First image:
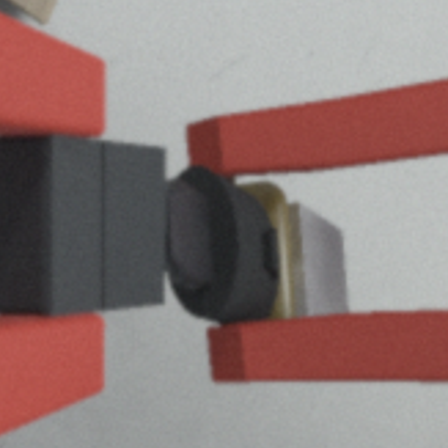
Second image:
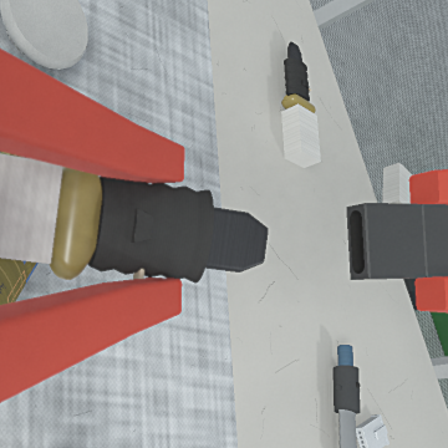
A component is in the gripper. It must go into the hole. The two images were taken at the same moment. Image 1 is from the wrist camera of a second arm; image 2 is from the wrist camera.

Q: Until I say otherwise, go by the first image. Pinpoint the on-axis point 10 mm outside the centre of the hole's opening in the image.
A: (171, 226)

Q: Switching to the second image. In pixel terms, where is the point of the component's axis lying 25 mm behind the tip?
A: (169, 231)

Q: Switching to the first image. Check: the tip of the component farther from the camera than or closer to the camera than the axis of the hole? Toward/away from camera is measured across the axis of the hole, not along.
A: farther

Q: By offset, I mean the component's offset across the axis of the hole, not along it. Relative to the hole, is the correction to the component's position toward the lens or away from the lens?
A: Toward the lens

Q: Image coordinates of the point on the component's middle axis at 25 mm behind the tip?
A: (215, 248)

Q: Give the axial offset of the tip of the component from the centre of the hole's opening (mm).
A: 22.6

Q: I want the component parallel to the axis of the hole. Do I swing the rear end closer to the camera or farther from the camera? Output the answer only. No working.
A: closer

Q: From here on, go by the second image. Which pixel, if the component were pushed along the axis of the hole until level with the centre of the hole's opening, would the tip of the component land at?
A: (339, 245)

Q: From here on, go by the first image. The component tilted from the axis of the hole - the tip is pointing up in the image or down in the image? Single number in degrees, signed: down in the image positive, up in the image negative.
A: -7.9

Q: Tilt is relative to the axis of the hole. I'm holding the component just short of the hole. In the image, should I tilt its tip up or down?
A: Down

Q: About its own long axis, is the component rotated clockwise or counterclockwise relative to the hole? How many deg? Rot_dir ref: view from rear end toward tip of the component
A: 6.8° clockwise

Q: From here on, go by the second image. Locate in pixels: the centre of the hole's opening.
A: (357, 241)

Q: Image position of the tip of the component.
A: (264, 245)

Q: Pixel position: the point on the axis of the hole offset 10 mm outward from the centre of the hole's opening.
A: (323, 242)

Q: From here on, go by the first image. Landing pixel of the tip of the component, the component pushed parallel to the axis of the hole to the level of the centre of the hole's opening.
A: (91, 224)

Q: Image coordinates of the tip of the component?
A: (163, 224)

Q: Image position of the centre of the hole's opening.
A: (139, 225)

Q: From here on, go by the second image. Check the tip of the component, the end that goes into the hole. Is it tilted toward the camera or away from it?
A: Toward the camera

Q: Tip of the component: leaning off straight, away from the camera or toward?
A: Toward

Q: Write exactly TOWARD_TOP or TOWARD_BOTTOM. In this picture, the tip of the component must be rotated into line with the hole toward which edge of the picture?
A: TOWARD_TOP
